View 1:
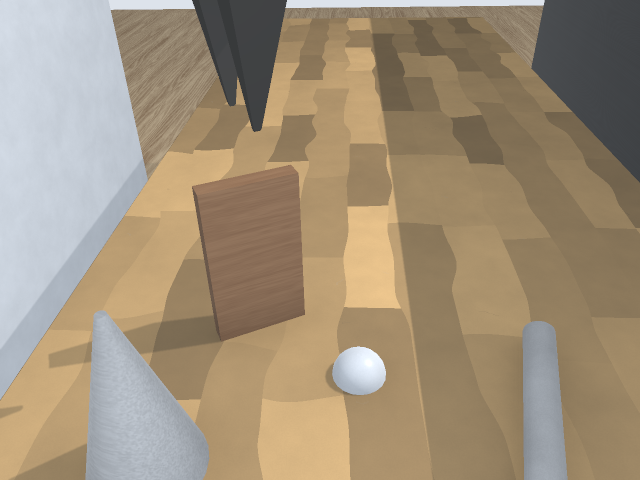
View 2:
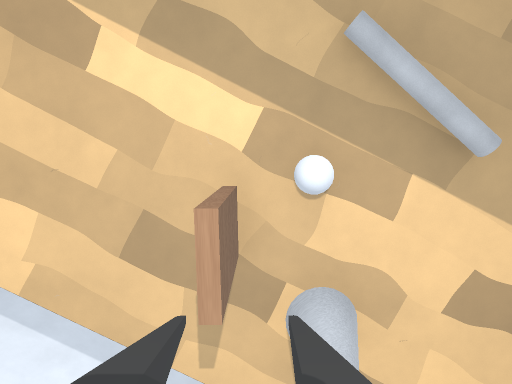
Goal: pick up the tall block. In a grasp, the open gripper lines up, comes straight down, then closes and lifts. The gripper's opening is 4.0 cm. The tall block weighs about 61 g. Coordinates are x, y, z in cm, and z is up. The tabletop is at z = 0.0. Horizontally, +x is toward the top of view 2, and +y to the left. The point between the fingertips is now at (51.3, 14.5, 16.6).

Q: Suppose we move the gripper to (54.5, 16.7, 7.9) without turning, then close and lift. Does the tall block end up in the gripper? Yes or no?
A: Yes

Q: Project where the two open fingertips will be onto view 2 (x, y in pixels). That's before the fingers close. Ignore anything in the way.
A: (184, 204) and (245, 203)

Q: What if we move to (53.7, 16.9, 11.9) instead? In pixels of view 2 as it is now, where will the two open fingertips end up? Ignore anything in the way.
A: (162, 231) and (237, 230)
